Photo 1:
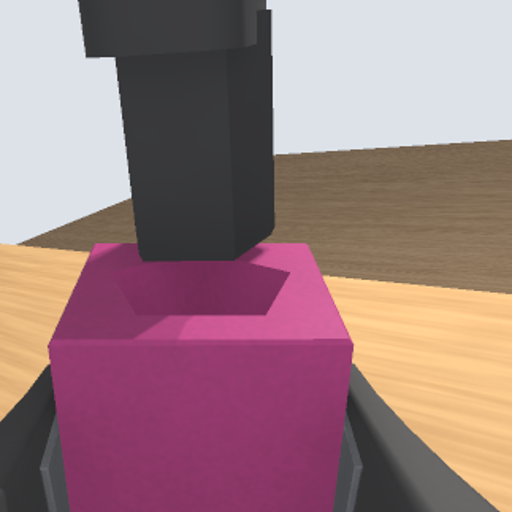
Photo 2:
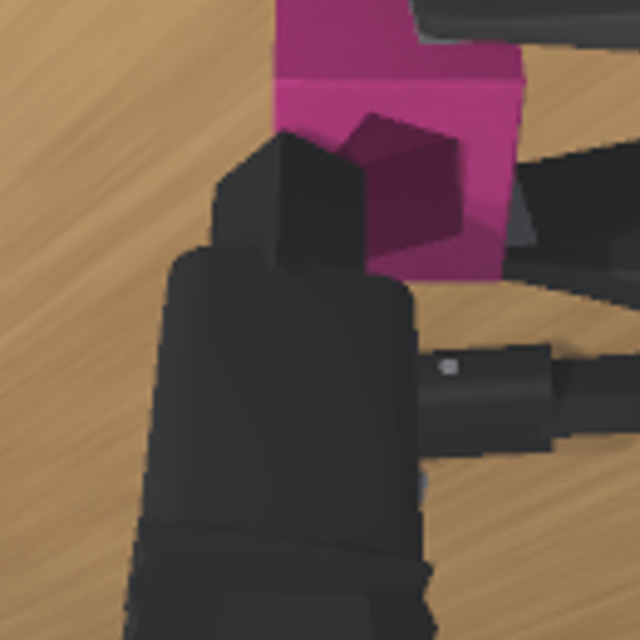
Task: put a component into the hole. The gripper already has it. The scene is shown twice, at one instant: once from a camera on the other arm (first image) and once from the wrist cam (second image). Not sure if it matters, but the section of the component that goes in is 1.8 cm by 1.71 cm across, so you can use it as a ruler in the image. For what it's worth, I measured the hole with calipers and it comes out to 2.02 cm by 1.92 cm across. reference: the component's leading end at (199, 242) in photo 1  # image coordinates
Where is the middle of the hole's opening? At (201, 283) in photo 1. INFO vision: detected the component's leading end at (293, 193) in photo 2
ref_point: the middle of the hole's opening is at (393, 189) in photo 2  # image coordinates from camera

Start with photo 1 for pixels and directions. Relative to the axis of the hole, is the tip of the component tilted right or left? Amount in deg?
Right, 4°

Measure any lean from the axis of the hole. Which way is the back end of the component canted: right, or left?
It's canted left.

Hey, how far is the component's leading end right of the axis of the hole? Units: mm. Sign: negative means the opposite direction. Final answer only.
0

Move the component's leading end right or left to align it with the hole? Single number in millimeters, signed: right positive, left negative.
0

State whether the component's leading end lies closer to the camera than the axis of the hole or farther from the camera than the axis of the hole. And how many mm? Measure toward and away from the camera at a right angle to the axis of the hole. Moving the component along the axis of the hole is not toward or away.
Farther, 12 mm

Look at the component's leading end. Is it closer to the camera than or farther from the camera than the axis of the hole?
Farther

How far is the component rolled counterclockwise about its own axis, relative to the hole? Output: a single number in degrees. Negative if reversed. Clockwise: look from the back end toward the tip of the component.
-11

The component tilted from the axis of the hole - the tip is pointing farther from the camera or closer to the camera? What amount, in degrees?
Closer, 1°

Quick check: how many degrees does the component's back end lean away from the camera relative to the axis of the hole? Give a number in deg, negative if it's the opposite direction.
1
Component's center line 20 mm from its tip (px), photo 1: (186, 60)
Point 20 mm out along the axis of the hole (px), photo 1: (200, 78)
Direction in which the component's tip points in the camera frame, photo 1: [0.06, 0.87, 0.48]
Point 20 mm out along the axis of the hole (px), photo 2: (399, 294)
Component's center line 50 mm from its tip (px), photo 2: (279, 512)
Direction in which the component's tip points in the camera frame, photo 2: [0.03, -0.82, 0.57]
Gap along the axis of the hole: 1 mm
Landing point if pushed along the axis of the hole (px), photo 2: (293, 190)
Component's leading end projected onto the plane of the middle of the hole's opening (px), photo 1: (199, 248)

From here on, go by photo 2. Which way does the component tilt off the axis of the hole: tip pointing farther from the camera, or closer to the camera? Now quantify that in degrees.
Closer, 4°

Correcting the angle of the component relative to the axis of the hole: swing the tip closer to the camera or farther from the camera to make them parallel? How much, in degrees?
Farther, 4°
